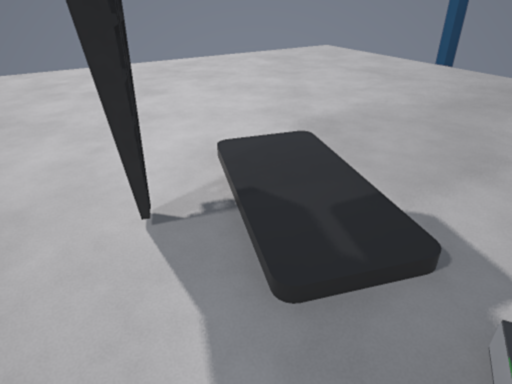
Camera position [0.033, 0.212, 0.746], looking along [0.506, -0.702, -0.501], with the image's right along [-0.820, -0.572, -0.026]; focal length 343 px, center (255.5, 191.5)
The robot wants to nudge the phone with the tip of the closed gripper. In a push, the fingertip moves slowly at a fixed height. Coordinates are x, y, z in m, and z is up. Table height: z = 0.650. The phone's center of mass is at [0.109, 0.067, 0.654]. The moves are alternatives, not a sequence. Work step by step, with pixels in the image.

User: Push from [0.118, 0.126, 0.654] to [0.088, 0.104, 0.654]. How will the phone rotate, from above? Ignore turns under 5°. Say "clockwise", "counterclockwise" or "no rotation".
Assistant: Center of mass: [298, 187]
Path: [214, 238] to [300, 235]
Looking along the push, its line passes 0.042 m right of the center of mass.
Pushing on the right turns it counterclockwise.
Answer: counterclockwise

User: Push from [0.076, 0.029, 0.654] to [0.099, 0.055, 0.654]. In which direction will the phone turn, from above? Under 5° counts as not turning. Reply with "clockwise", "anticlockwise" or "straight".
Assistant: Center of mass: [298, 187]
Path: [382, 175] to [325, 183]
The line of the push goes through the center of mass.
That leaves almost no lever to turn it.
Answer: straight
